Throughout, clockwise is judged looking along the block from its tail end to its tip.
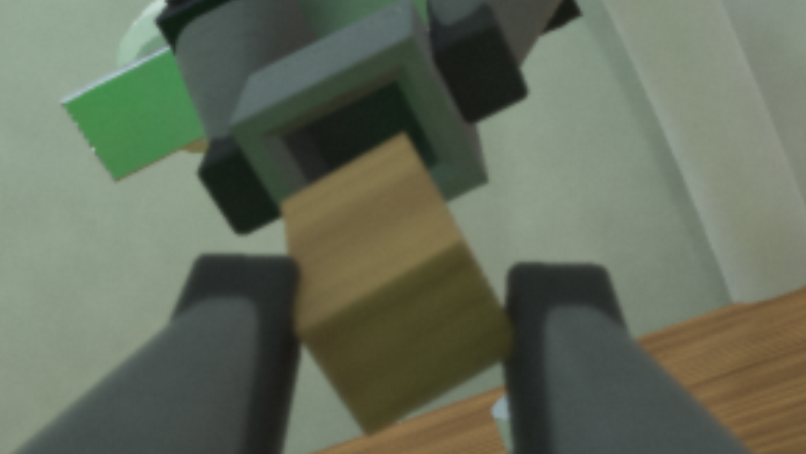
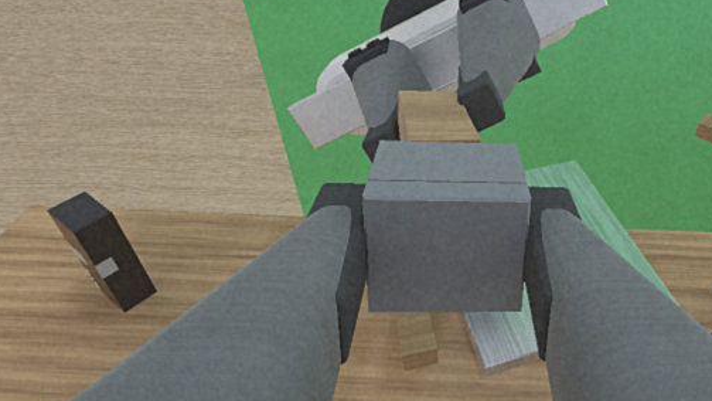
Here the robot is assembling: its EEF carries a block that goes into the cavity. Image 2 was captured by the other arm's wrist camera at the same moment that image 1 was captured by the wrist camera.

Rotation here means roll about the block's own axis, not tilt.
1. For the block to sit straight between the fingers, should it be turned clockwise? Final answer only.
Yes
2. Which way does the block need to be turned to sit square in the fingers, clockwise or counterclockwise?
Clockwise
